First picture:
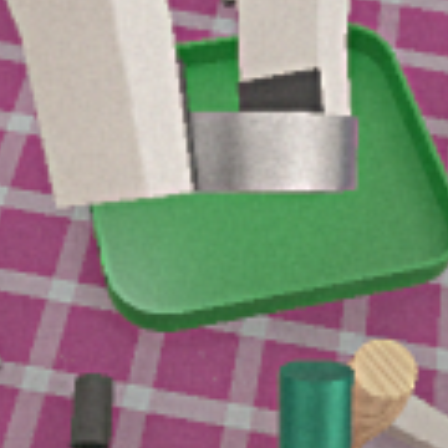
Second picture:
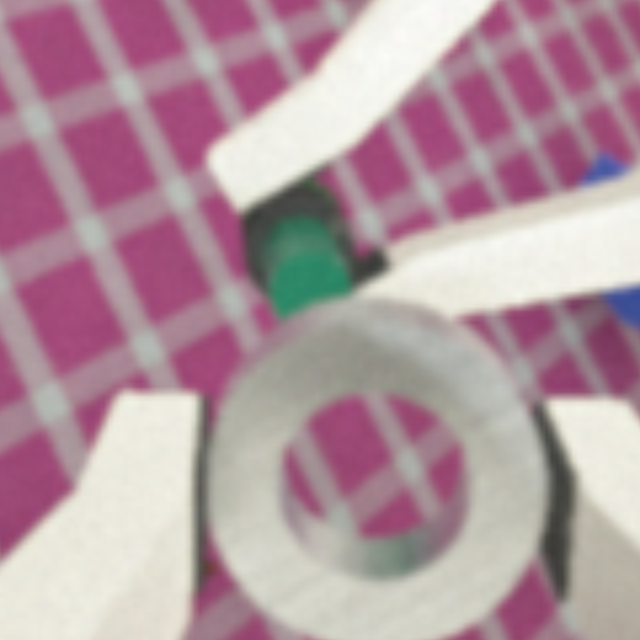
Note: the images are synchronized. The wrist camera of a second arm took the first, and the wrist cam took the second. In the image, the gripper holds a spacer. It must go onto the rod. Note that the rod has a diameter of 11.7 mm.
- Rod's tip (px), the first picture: (316, 370)
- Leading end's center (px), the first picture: (228, 189)
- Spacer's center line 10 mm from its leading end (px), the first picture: (229, 121)
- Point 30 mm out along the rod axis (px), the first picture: (320, 177)
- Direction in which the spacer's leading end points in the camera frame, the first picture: [0.00, 0.99, 0.14]
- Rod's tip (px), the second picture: (309, 292)
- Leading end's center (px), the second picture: (372, 450)
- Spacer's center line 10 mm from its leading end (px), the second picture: (374, 486)
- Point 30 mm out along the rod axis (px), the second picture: (325, 353)
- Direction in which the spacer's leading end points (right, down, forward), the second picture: [0.06, -0.10, 0.99]
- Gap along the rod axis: 28.1 mm
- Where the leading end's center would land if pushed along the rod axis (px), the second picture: (351, 379)
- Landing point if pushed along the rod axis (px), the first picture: (229, 368)
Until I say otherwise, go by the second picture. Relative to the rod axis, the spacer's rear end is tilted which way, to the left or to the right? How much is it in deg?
5° left
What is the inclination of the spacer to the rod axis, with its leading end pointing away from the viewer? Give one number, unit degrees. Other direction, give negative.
-1
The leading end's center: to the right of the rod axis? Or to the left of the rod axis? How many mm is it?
2.3 mm right
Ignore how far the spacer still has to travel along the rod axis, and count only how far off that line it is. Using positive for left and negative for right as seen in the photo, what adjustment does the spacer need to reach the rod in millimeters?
+2.3 mm
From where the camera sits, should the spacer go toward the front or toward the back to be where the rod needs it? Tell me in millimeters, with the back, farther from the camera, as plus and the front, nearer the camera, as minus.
-13.5 mm
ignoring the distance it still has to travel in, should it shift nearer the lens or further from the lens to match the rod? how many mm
nearer the lens, 13.5 mm
